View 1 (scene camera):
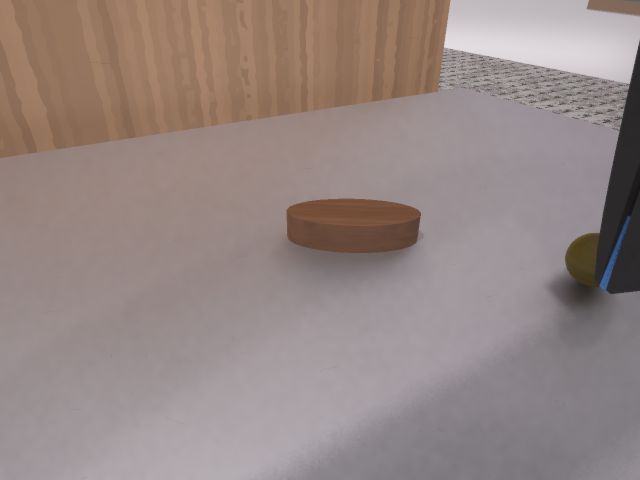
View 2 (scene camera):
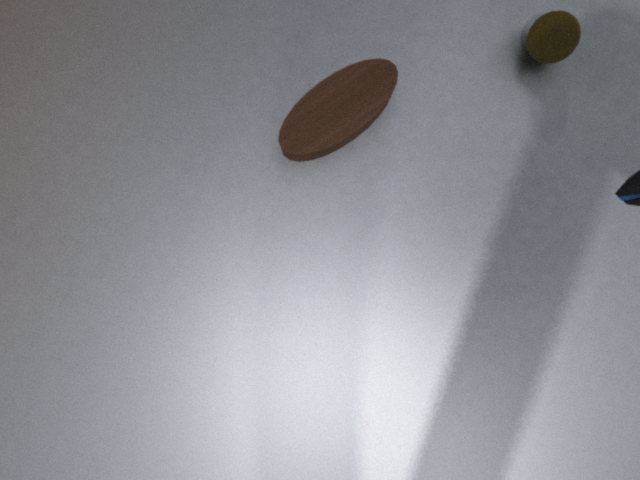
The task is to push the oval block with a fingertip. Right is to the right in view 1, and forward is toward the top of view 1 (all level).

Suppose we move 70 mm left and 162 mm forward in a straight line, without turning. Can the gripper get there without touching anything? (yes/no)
yes
